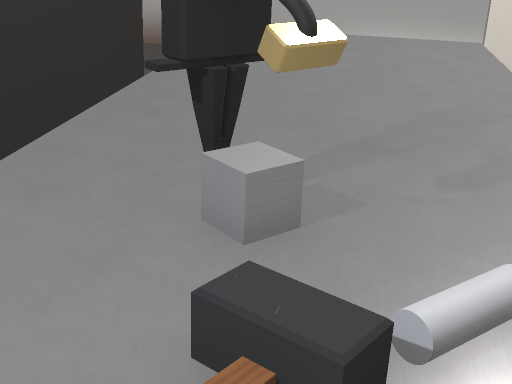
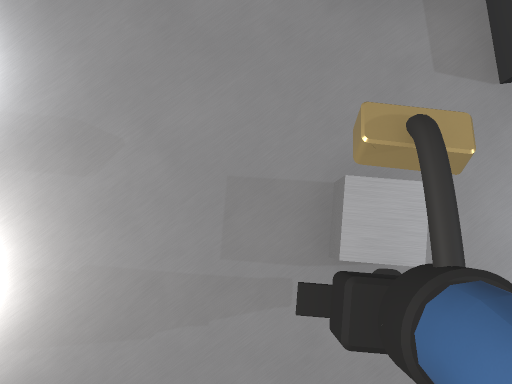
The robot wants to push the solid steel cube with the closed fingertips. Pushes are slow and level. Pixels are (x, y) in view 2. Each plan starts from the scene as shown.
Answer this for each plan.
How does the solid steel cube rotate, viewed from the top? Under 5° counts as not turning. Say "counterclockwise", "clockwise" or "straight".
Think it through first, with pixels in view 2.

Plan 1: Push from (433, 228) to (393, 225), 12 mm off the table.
Center of mass: (376, 221)
Looking along the push, its line passes 1 mm left of the center of mass.
That leaves almost no lever to turn it.
Answer: straight

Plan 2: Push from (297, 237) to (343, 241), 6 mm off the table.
Center of mass: (376, 221)
Looking along the push, its line passes 17 mm right of the center of mass.
Pushing on the right turns it counterclockwise.
Answer: counterclockwise

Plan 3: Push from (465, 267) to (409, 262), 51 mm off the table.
Center of mass: (376, 221)
Looking along the push, its line passes 27 mm left of the center of mass.
Pushing on the left turns it clockwise.
Answer: clockwise

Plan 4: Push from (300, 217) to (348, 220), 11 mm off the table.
Center of mass: (376, 221)
Looking along the push, its line passes 1 mm left of the center of mass.
That leaves almost no lever to turn it.
Answer: straight

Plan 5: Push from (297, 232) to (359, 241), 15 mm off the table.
Center of mass: (376, 221)
Looking along the push, its line passes 16 mm right of the center of mass.
Pushing on the right turns it counterclockwise.
Answer: counterclockwise

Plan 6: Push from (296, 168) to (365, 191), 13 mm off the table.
Center of mass: (376, 221)
Looking along the push, its line passes 21 mm left of the center of mass.
Pushing on the left turns it clockwise.
Answer: clockwise

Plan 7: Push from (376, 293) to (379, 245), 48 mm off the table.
Center of mass: (376, 221)
The line of the push goes through the center of mass.
That leaves almost no lever to turn it.
Answer: straight

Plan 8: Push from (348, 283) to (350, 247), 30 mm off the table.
Center of mass: (376, 221)
Looking along the push, its line passes 18 mm left of the center of mass.
Pushing on the left turns it clockwise.
Answer: clockwise
